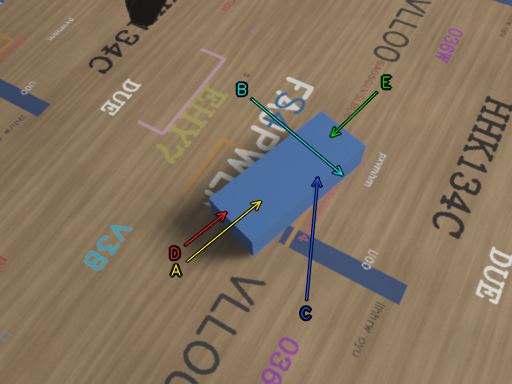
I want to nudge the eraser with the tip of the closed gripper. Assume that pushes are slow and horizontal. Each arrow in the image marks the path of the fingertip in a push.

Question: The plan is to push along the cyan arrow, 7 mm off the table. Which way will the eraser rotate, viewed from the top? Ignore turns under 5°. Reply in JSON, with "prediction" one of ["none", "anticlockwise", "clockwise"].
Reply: {"prediction": "clockwise"}
